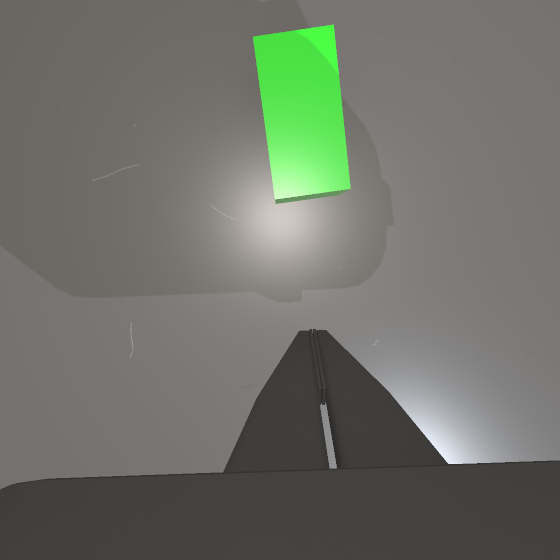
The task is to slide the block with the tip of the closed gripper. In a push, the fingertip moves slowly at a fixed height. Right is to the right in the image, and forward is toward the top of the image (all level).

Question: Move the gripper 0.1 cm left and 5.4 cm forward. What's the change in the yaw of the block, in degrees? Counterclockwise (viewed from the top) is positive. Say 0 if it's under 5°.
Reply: 0

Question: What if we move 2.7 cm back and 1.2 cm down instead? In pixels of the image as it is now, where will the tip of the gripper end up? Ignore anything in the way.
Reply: (308, 392)

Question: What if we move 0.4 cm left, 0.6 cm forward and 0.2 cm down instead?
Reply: (299, 318)

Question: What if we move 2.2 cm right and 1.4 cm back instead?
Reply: (374, 375)

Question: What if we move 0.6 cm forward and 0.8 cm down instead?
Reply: (310, 313)
